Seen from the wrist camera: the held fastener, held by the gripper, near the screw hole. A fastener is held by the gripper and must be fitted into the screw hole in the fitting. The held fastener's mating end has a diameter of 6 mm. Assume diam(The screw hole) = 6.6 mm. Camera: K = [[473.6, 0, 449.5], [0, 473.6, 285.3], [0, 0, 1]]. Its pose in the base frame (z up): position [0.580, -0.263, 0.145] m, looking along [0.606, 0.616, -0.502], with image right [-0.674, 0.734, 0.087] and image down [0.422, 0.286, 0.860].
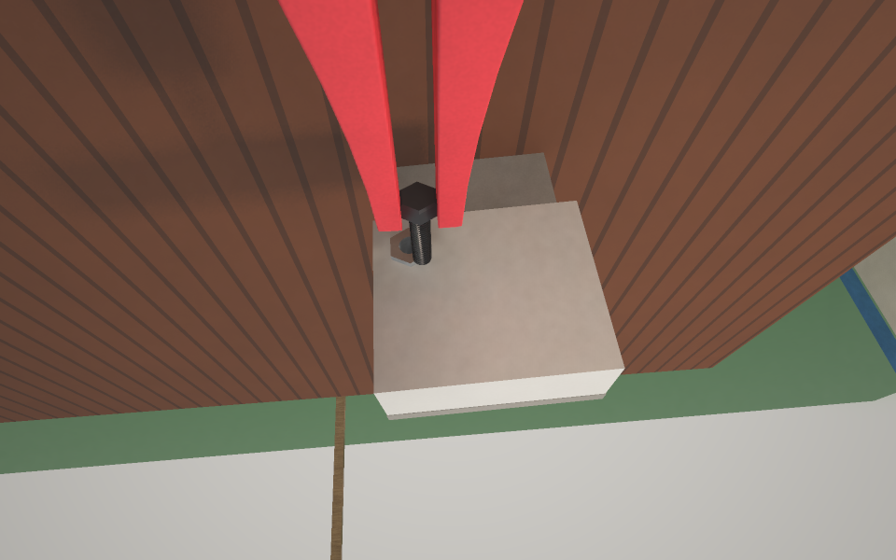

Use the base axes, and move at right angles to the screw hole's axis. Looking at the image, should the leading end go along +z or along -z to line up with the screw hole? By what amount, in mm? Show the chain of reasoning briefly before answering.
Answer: Move right ≈ -3.2 mm, along [-0.71, 0.70, -0.11]
Move to the far side ≈ 5.8 mm, along [0.08, -0.08, -0.99]
z: -3.2 × -0.11 + 5.8 × -0.99 = -5.4 mm
So: 5.4 mm -z
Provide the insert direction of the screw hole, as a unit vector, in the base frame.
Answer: [0.70, 0.71, 0.00]
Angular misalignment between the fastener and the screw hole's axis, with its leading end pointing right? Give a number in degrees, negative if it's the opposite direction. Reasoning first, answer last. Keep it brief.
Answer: Leading end at [422, 257]
20 mm back along its center line: [419, 217]
If it were straight, that would be at [415, 216]
The difference has a component of 4.2 px right
At about 3.68 px/mm, that's 4.2 / 3.68 = 1.1 mm
Its tail end leans asin(1.1 / 20) = 3° that way, so its leading end points left
So: -3
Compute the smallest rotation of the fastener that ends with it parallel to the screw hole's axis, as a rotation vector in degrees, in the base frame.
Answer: [1, -1, 3]
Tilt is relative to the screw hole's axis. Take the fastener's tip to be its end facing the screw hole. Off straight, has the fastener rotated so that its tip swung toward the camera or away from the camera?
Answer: Away from the camera
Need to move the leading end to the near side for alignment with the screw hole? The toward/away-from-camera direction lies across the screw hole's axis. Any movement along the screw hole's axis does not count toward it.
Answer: No
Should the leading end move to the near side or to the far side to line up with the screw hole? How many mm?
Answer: 5.8 mm to the far side
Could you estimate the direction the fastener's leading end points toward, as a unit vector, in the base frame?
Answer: [0.74, 0.67, -0.02]
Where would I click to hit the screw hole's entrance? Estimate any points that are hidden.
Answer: [409, 245]
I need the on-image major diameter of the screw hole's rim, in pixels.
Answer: 21
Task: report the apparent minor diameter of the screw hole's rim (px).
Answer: 17
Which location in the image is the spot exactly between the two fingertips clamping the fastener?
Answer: [419, 217]
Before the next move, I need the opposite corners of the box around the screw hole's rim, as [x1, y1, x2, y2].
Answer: [399, 236, 419, 253]
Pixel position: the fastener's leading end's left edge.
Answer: [412, 259]
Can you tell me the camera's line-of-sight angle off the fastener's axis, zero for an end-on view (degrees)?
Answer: 33
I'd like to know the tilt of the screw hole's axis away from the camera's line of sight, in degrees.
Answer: 36
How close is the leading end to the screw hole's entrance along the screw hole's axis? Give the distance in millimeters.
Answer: 0.3 mm
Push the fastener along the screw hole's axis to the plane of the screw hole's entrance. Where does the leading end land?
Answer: [422, 258]
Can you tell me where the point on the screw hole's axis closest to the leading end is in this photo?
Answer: [409, 244]
